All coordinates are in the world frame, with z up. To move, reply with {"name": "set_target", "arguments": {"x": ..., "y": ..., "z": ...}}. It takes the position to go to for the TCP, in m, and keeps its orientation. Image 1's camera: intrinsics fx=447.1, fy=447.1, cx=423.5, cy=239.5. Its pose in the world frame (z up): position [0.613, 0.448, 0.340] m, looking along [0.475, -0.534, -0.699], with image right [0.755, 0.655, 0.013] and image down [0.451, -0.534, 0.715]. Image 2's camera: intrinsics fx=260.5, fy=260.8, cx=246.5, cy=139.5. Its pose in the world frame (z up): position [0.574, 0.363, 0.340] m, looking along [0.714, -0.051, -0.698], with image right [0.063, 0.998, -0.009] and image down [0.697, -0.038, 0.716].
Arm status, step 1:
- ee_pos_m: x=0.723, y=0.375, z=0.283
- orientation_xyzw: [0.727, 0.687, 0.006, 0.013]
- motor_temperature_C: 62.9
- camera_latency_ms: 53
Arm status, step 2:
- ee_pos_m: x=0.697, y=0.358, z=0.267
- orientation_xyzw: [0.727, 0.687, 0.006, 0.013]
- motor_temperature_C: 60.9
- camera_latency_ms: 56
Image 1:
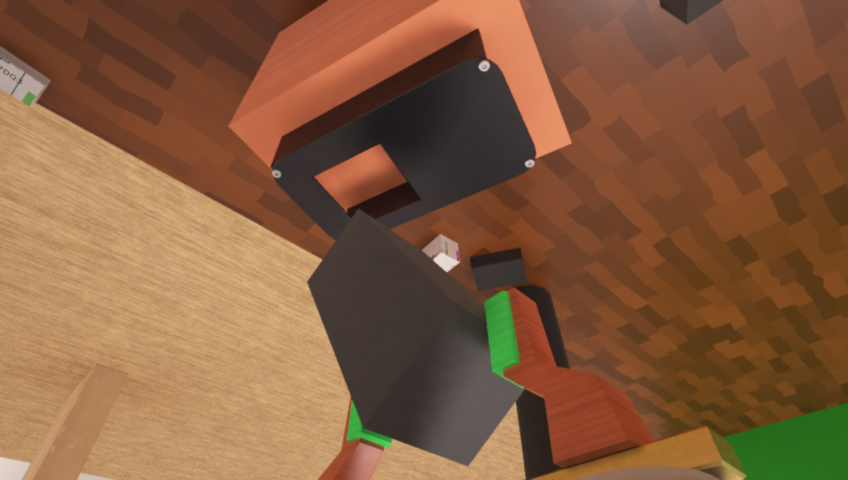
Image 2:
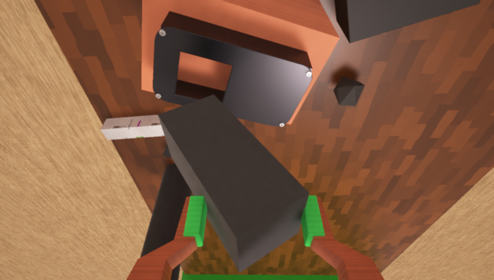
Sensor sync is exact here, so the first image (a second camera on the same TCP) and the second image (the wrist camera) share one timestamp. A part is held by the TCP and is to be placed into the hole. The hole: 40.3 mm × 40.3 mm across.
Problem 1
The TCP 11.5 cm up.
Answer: {"name": "set_target", "arguments": {"x": 0.697, "y": 0.358, "z": 0.382}}

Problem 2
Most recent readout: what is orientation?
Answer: [0.727, 0.687, 0.006, 0.013]

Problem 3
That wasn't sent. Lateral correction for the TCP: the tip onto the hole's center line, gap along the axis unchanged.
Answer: {"name": "set_target", "arguments": {"x": 0.691, "y": 0.360, "z": 0.267}}

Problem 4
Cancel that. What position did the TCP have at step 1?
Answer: x=0.723, y=0.375, z=0.283
